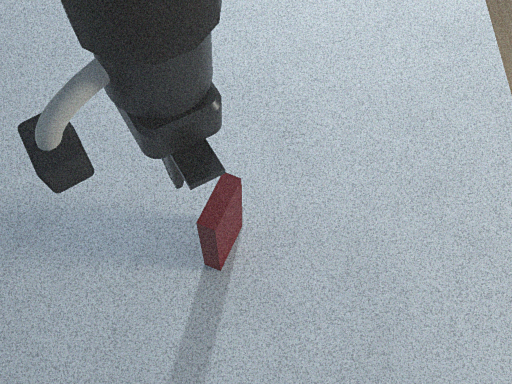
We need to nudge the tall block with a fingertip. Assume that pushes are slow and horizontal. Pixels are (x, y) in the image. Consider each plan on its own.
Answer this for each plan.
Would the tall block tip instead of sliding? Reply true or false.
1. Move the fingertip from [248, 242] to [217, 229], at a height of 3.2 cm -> true
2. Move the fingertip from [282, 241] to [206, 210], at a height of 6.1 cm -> true
